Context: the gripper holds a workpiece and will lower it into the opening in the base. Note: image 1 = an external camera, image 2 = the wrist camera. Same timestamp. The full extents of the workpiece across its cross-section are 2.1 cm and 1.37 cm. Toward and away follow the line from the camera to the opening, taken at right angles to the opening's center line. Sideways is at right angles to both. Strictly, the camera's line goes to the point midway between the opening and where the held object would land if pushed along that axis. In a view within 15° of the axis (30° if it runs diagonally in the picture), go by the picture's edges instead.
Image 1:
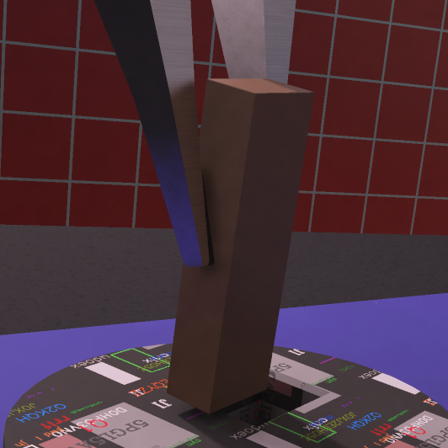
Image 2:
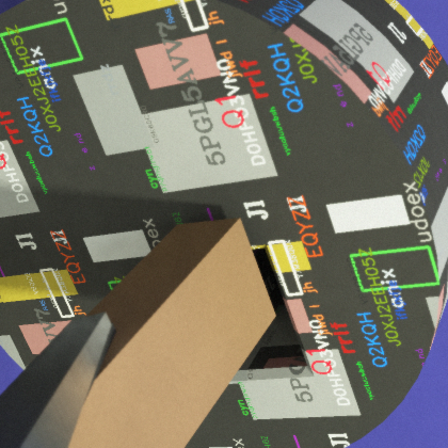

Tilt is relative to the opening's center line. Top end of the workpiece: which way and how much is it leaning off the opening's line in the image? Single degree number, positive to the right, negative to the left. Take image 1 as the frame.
2.2°
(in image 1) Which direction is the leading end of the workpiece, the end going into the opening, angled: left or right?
left
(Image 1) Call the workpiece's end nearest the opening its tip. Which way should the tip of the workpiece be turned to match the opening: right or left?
Right
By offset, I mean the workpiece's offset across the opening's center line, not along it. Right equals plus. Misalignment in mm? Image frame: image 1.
-10 mm
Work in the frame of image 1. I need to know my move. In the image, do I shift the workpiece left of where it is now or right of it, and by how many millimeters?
Right of it, 10 mm
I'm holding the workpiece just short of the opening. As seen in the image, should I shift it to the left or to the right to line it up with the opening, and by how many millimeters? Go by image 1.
To the right, 10 mm
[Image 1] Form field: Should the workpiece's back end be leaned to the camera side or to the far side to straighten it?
The back end should be leaned 2.1° to the far side.
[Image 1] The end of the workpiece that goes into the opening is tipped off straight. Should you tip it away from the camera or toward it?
toward
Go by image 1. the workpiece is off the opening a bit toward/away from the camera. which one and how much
toward, 8 mm
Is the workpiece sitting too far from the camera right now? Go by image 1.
No
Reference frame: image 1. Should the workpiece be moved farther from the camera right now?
Yes
